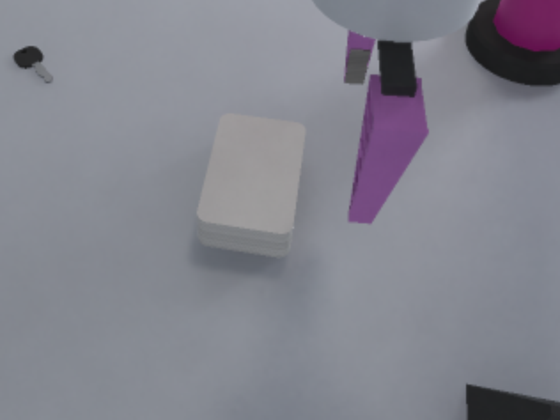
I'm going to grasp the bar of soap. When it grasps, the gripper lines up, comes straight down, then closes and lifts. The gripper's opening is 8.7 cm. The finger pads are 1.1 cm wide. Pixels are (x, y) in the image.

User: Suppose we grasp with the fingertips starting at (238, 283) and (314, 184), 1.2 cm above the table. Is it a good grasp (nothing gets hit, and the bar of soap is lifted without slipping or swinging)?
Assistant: No.
